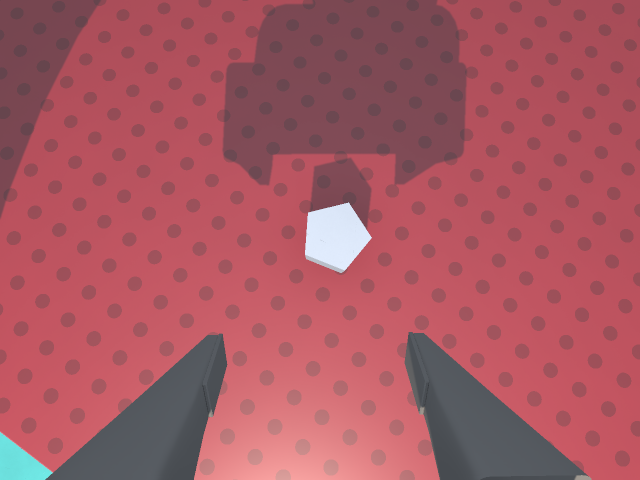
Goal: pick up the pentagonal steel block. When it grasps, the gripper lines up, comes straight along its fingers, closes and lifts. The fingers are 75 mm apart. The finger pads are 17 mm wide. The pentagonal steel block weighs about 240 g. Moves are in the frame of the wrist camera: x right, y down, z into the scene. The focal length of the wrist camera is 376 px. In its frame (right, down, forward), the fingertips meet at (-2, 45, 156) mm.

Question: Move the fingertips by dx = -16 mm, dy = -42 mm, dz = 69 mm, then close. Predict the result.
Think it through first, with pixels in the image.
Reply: Open fingertips: (227, 244) and (353, 243)
Their height above the table: 21 mm
Way in: a finger hits the pentagonal steel block at (356, 255).
Answer: A finger hits the pentagonal steel block on the way in.
